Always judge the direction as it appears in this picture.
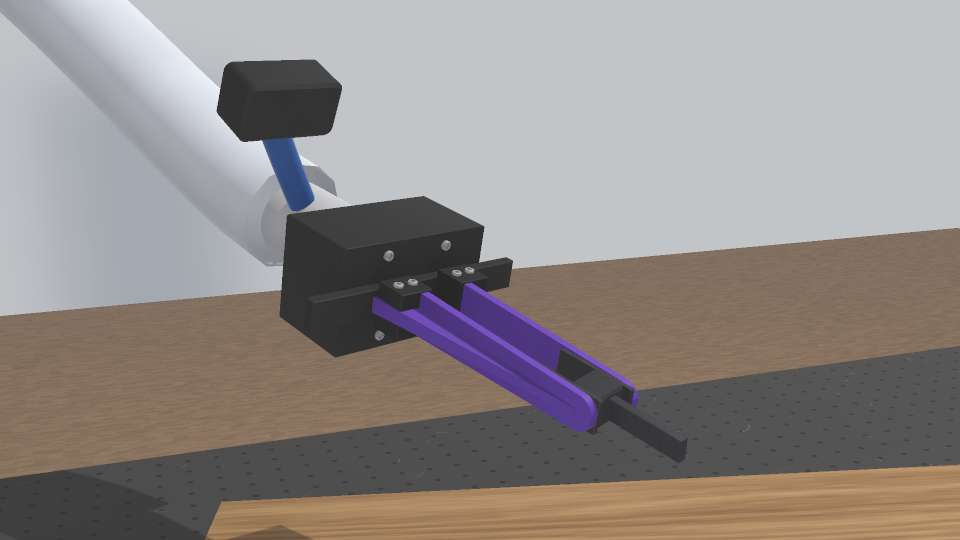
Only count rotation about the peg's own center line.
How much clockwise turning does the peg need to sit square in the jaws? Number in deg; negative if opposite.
11.7
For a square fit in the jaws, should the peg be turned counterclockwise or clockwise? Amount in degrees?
Clockwise, 11.7°
